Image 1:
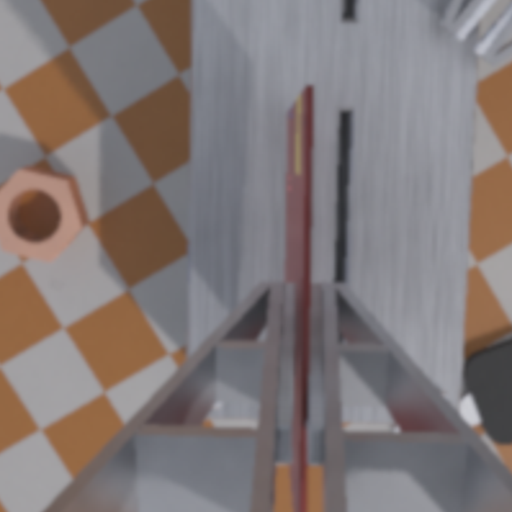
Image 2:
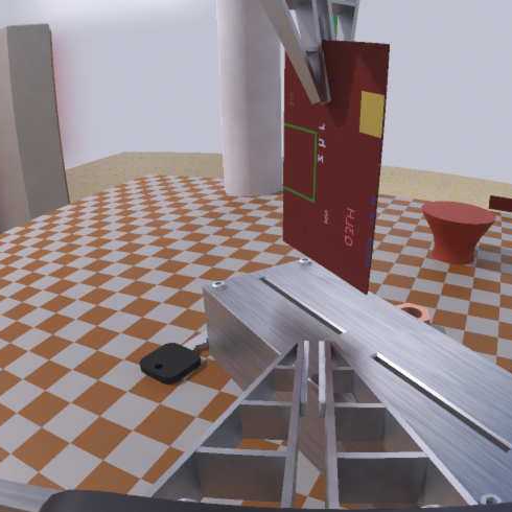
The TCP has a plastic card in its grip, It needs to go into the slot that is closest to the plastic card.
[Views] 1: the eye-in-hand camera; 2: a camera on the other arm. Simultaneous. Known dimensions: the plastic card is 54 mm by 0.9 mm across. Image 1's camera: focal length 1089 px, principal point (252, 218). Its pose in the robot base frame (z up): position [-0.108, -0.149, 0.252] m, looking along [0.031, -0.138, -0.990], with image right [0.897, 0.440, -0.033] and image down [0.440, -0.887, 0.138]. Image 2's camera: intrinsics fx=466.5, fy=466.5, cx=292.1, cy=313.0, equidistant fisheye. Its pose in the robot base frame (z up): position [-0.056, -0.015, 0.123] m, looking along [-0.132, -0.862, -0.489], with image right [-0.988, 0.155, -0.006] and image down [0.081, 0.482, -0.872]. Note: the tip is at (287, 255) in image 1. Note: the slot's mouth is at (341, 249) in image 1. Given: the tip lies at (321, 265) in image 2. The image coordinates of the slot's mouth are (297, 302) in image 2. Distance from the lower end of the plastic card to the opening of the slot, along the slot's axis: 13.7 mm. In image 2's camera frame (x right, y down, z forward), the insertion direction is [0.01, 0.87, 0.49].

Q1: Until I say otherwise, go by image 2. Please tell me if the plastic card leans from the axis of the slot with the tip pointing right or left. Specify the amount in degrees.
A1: left, 1.5 degrees
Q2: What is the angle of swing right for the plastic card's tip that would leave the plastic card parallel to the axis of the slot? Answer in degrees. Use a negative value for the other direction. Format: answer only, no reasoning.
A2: 1.5
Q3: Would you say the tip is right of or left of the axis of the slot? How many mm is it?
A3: right, 9 mm
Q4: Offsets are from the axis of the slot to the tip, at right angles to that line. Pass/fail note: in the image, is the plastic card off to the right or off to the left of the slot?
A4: Off to the right
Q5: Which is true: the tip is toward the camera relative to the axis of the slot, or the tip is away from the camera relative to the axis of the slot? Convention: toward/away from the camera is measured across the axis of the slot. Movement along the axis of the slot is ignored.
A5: away
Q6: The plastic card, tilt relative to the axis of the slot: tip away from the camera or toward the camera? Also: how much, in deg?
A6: away, 4.3 degrees
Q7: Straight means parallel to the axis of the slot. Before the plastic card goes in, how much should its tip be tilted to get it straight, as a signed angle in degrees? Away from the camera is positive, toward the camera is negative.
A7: -4.3°
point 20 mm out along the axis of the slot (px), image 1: (346, 267)
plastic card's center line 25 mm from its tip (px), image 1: (291, 270)
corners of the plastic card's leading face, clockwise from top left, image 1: (286, 119), (291, 119), (287, 390), (283, 390)
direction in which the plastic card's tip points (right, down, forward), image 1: [0.01, -0.06, 1.00]
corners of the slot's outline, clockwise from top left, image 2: (260, 278), (264, 277), (344, 331), (338, 333)
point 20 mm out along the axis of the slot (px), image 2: (297, 255)
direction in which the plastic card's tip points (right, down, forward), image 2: [-0.02, 0.83, 0.55]
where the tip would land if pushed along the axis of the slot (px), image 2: (320, 295)
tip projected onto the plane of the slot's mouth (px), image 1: (287, 244)
